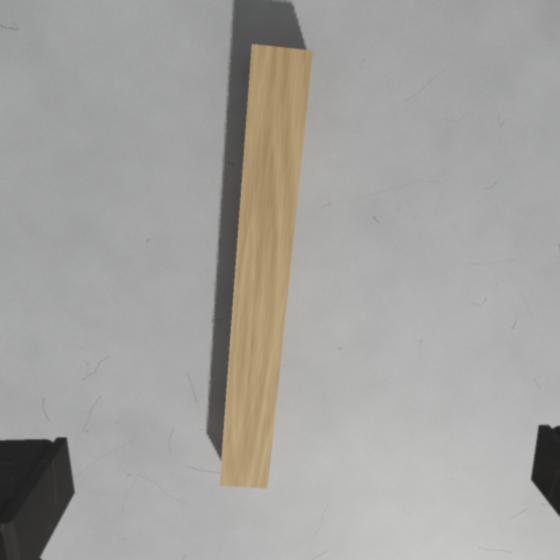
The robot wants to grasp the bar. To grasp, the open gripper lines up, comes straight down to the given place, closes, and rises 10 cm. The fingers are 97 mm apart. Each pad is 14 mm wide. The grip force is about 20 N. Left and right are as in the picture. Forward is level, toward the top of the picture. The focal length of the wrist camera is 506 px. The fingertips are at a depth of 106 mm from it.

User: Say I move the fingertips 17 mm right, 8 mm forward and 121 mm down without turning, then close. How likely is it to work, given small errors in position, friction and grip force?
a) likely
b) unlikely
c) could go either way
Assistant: c
